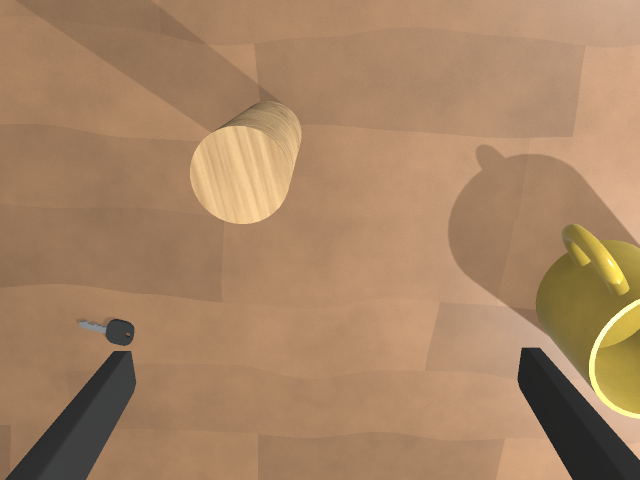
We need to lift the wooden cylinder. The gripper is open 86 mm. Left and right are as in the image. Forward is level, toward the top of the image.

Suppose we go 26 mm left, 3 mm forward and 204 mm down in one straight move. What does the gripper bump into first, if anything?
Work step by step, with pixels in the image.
Path of the gripper's tip: (325, 365) to (281, 167)
Height above the table: 222 mm to 18 mm
Nothing is in the way.
Answer: Nothing
